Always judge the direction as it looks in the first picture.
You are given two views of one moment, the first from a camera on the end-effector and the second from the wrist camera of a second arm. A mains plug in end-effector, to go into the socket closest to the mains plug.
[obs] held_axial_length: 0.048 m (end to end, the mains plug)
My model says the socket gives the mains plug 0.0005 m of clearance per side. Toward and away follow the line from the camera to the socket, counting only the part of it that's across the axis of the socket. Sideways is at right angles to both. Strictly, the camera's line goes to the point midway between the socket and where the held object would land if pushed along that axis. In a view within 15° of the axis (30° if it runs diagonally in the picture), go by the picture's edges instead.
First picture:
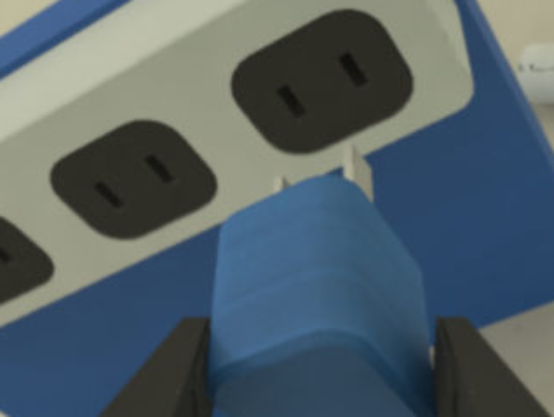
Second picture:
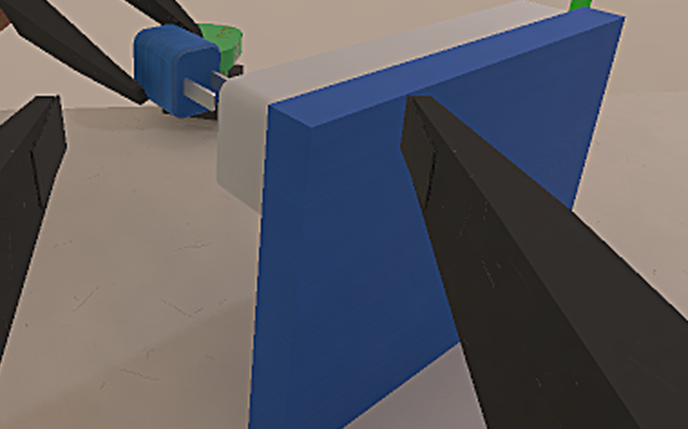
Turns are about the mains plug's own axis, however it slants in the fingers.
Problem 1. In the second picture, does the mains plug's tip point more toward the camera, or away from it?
Toward

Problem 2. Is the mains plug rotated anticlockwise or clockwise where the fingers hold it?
Anticlockwise
